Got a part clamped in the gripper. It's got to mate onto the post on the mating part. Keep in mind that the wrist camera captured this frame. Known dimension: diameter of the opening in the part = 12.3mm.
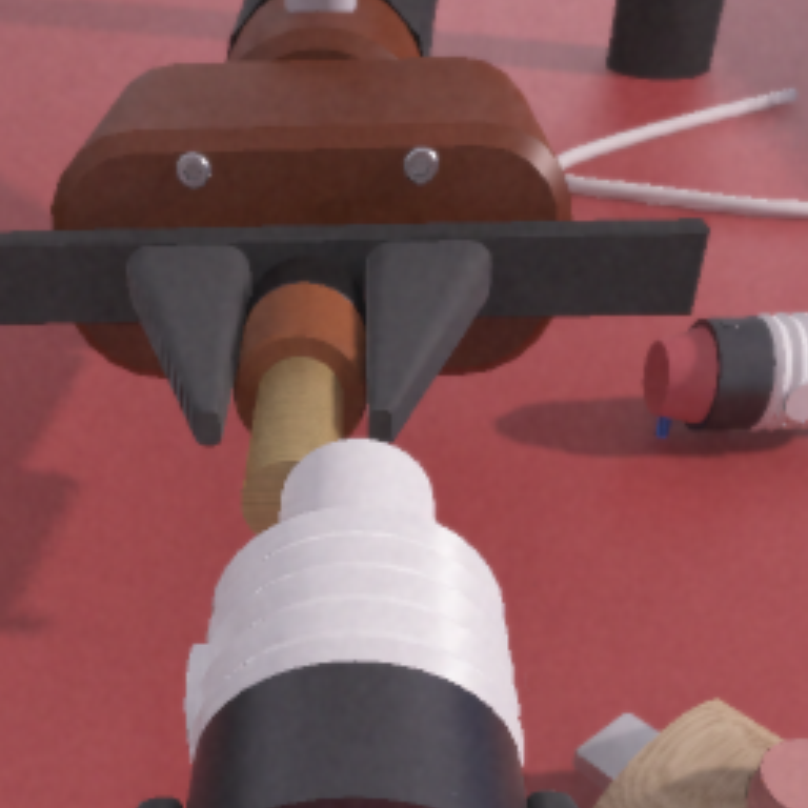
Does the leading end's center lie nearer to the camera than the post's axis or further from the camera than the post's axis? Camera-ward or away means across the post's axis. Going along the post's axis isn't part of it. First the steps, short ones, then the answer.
Leading end at (356, 504), post at (290, 505)
Gap along the axis ≈ 0.5 mm
Pushed straight on, it lands at (356, 501)
Its miss has a component of 6.5 px nearer to the camera
Scale that way ≈ 7.65 px/mm
Offset = 6.5 / 7.65 = 0.8 mm
=> Nearer

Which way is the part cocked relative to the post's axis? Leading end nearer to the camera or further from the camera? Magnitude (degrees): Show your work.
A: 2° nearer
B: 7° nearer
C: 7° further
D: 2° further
If it were straight, the part would be seen about 32° from end-on
It's seen about 34° from end-on
Its back end leans 34 - 32 = 2° further from the camera, so its leading end points nearer to the camera
=> A

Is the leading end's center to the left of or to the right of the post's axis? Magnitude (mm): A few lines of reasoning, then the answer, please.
Leading end at (356, 504), post at (290, 505)
Gap along the axis ≈ 0.5 mm
Pushed straight on, it lands at (356, 501)
Its miss has a component of 65.9 px to the right
Scale that way ≈ 8.84 px/mm
Offset = 65.9 / 8.84 = 7.5 mm
=> Right, 7.5 mm
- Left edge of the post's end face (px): (240, 503)
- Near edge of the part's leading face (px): (361, 437)
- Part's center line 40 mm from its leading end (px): (355, 774)
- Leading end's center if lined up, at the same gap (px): (290, 507)
